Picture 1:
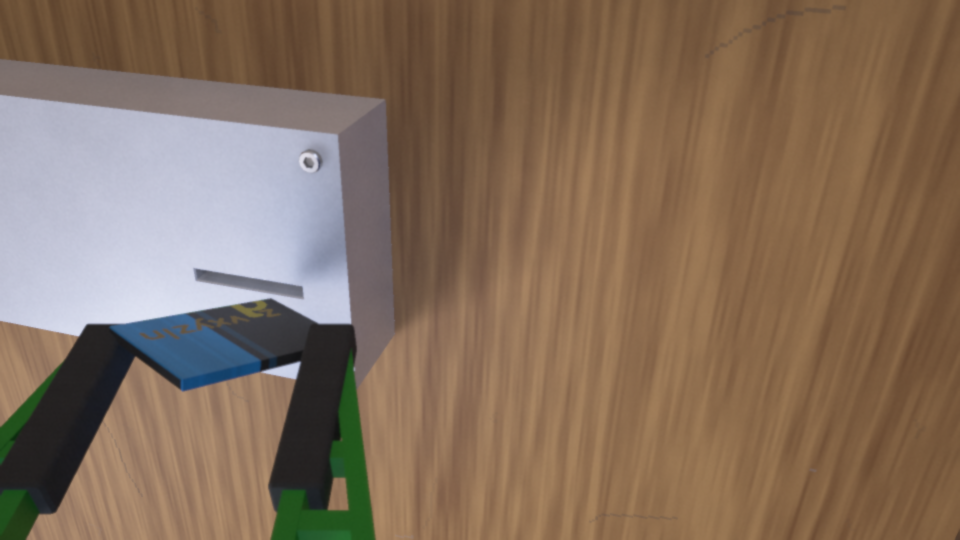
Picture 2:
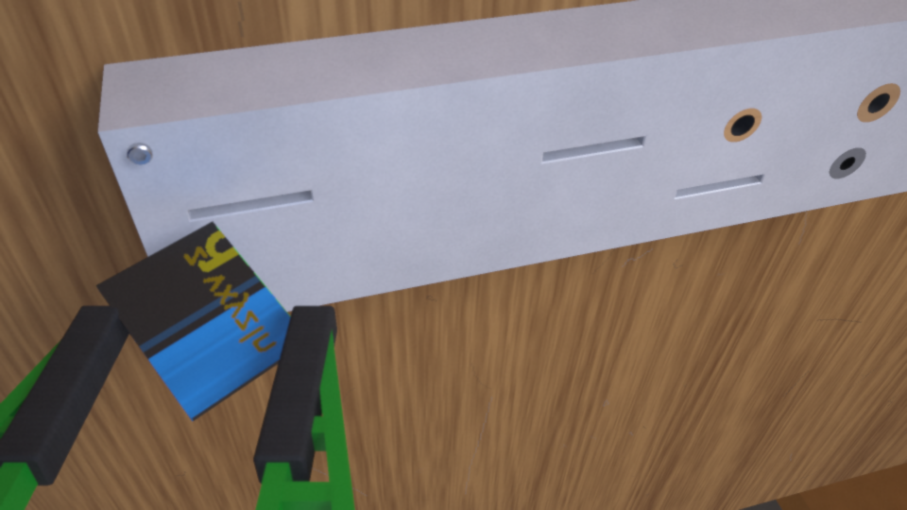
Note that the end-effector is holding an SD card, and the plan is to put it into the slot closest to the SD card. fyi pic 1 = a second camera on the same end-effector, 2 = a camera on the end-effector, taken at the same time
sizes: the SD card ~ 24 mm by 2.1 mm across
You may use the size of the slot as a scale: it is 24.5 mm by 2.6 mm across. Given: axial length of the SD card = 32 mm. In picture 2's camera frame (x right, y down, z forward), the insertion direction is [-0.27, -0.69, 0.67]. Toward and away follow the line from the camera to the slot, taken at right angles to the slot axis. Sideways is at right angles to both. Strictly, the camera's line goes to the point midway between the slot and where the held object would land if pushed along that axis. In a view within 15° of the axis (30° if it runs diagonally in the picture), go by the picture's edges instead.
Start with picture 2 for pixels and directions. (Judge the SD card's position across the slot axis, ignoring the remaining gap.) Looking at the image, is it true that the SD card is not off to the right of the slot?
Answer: Yes
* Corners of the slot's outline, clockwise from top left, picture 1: (194, 269), (301, 287), (303, 298), (196, 279)

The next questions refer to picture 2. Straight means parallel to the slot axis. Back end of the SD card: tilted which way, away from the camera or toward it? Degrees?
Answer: Away from the camera, 11°
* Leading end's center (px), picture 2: (157, 254)
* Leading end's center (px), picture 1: (308, 322)
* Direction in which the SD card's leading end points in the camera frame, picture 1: [0.65, -0.12, 0.75]
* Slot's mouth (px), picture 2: (251, 205)
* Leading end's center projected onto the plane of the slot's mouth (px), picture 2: (157, 220)
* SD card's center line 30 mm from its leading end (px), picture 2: (246, 370)
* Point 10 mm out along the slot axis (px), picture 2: (255, 239)

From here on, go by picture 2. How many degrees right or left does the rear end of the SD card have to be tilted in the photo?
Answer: 28° left.
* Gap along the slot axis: 10 mm
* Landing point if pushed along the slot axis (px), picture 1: (330, 297)
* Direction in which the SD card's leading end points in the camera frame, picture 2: [-0.65, -0.69, 0.31]
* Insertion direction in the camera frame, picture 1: [0.27, -0.46, 0.85]
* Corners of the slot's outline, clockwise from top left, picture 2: (187, 211), (310, 191), (312, 200), (190, 220)
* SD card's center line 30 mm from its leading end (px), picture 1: (155, 354)
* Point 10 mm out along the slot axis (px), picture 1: (221, 307)
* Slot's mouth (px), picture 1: (248, 283)

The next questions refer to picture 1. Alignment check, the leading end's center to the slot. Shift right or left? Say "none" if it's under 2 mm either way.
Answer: Left

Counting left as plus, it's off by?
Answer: -14 mm
